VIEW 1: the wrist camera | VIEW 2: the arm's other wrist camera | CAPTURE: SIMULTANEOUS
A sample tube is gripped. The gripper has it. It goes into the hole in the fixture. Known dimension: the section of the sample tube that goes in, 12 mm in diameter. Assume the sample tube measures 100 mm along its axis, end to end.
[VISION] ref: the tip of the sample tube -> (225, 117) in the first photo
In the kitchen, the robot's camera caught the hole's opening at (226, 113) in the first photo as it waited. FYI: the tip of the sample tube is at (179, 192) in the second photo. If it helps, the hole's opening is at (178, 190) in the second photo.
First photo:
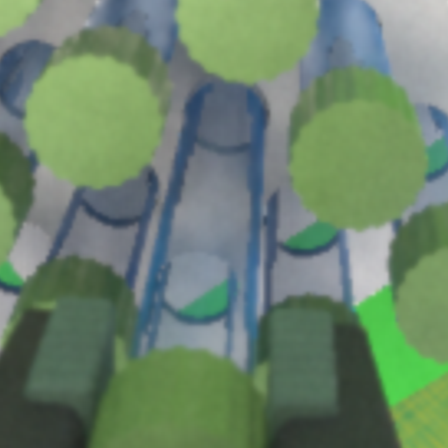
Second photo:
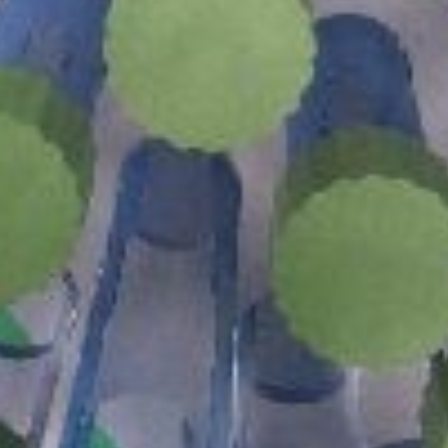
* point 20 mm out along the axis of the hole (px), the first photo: (220, 159)
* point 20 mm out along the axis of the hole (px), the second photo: (169, 259)
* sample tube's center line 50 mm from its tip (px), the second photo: (151, 398)
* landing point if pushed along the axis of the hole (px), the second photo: (179, 188)
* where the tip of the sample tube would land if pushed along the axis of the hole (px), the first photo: (225, 114)
